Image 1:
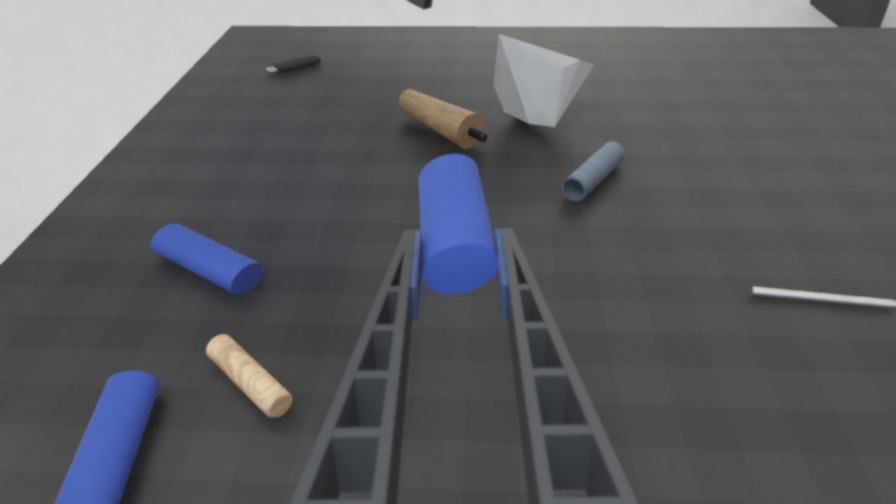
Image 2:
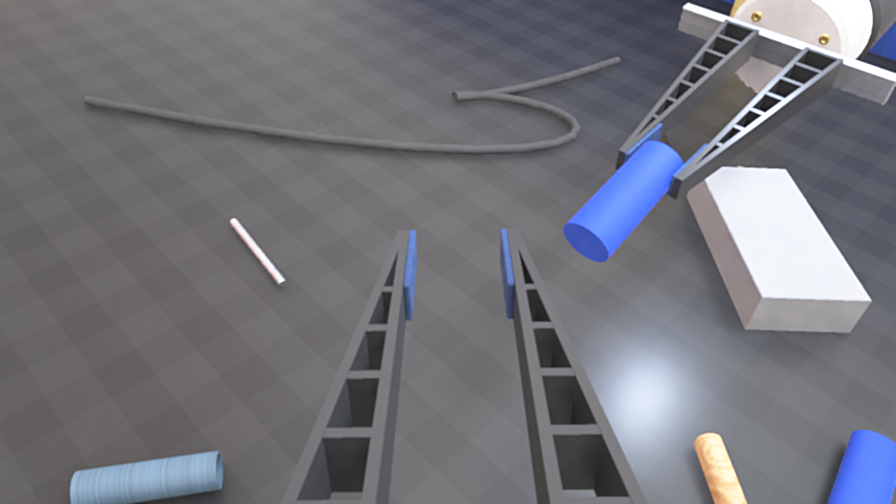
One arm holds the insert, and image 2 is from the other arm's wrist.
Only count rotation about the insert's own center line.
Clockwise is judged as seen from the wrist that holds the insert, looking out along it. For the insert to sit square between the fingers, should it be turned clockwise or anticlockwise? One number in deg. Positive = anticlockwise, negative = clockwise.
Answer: -16.3
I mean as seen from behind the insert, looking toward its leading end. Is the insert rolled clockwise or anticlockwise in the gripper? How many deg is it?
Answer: 16.3 deg anticlockwise
